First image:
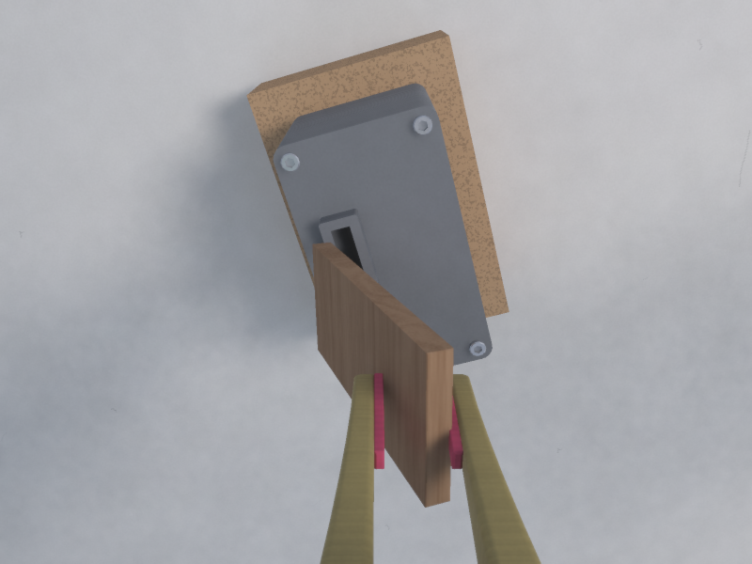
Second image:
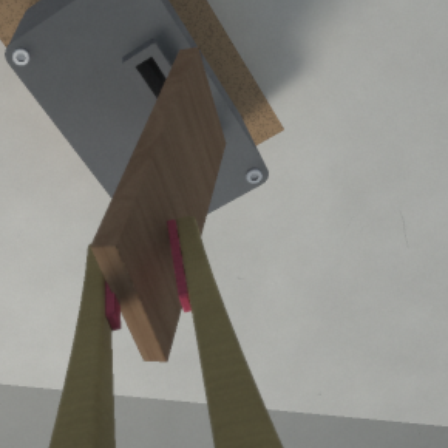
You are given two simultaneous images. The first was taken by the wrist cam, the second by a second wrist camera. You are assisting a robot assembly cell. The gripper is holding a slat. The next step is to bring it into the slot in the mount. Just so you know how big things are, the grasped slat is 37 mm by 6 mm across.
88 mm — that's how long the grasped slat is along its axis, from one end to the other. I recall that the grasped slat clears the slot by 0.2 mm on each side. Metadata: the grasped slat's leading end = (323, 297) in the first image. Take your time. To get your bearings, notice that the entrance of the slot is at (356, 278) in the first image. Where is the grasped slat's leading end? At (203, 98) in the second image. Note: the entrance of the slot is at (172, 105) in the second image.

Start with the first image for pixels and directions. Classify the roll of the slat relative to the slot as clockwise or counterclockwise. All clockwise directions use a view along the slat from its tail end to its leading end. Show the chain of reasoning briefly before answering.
Across its leading end, its midline runs from (314, 298) to (332, 295)
Matched to the slot, that would run from (315, 300) to (332, 293)
So it's rolled about 16° clockwise
=> Clockwise

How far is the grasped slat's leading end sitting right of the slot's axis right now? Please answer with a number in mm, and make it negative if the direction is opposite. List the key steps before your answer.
Leading end at (323, 297), slot at (356, 278)
Gap along the axis ≈ 8.7 mm
Pushed straight in, it lands at (325, 285)
Its miss has a component of 29.4 px left
Scale that way ≈ 2.93 px/mm
Offset = 29.4 / 2.93 = 10.0 mm
=> -10.0

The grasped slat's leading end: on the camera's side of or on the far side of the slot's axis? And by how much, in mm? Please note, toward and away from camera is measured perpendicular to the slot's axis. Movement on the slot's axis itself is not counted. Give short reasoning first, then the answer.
The first image: leading end at (323, 297), slot at (356, 278)
The second image: leading end at (203, 98), slot at (172, 105)
Let g be the gap along the axis, d the offset away from the first image's camera, and s the offset to the right in the first image
s ≈ -10.0 mm
In the first image it looks 6.8 mm out along the axis: 0.41 g + 0.91 d + 0.05 s = 6.8
In the second image it looks 0.3 mm out along the axis: 0.38 g - 0.92 d - 0.08 s = 0.3
Solving: g = 8.7 mm, d = 4.1 mm
=> 4.1 mm to the far side

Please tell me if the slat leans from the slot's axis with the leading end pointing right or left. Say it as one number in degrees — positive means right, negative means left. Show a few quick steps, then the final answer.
Leading end at (323, 297)
50 mm back along its center line: (376, 358)
If it were straight, that would be at (309, 381)
The difference has a component of 63.7 px right
At about 3.84 px/mm, that's 63.7 / 3.84 = 16.6 mm
Its tail end leans asin(16.6 / 50) = 19° that way, so its leading end points left
=> -19

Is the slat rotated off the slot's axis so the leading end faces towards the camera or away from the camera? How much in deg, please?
9° away
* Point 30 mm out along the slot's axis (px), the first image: (353, 320)
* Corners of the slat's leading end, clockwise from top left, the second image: (179, 49), (198, 46), (226, 143), (209, 144)
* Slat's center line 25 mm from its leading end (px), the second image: (188, 142)
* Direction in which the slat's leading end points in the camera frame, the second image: [0.30, -0.57, 0.76]
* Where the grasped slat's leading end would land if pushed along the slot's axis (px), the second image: (200, 88)

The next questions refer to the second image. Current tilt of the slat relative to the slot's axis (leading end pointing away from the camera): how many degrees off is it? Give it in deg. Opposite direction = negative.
-6

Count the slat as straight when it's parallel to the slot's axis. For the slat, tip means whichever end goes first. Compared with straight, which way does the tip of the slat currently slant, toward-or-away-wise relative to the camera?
Toward the camera

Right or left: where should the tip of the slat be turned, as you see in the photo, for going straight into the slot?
left

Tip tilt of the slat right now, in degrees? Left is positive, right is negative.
-20°
